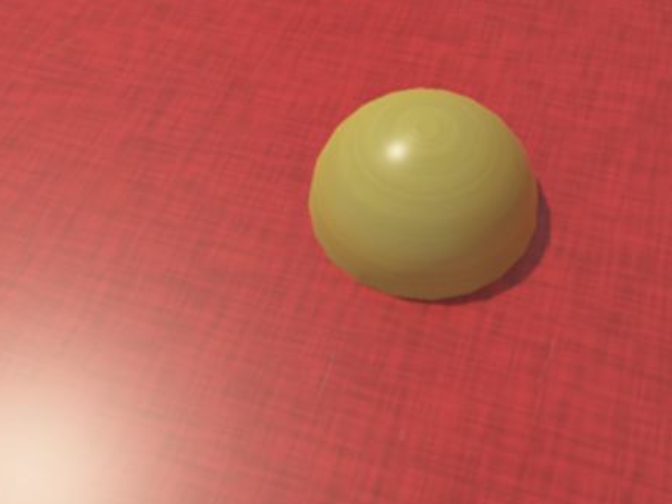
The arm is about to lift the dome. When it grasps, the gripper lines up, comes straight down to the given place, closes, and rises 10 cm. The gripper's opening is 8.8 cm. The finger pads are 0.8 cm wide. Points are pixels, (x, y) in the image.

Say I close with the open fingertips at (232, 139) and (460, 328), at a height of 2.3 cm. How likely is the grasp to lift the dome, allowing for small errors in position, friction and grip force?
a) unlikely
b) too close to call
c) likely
a
